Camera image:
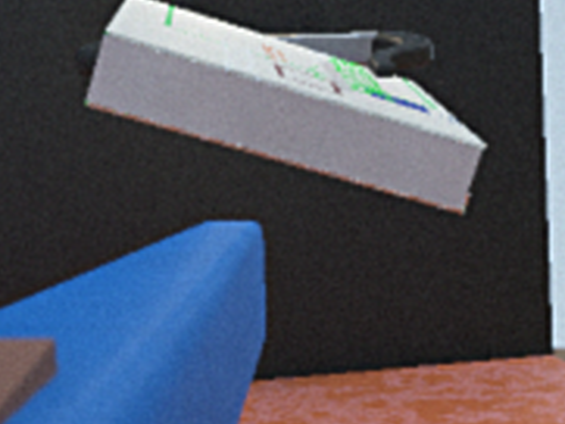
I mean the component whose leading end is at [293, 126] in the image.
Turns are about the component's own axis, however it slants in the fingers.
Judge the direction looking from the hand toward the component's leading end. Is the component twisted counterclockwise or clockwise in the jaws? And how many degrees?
19° counterclockwise

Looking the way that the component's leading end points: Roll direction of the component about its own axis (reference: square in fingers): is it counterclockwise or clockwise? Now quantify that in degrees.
19° counterclockwise

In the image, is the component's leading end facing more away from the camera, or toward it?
toward
